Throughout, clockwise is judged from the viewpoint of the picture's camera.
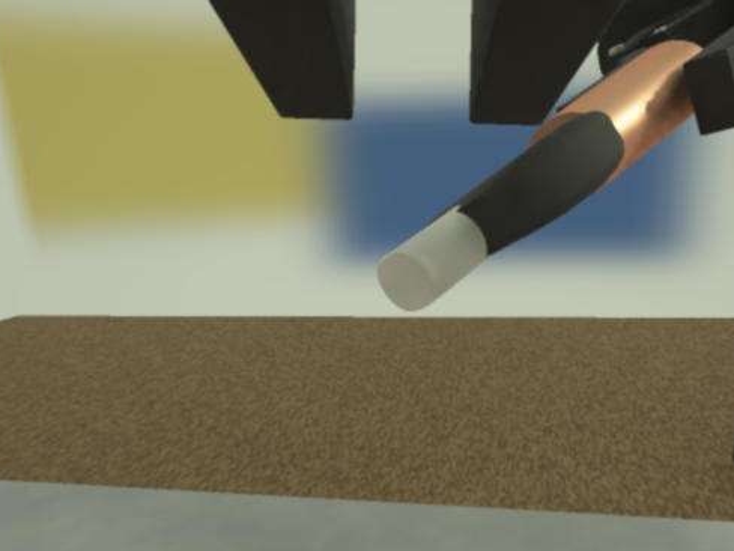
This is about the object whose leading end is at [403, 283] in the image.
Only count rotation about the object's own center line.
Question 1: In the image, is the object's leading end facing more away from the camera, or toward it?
toward

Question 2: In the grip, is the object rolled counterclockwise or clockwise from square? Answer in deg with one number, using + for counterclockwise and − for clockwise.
15

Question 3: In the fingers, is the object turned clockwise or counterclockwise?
counterclockwise
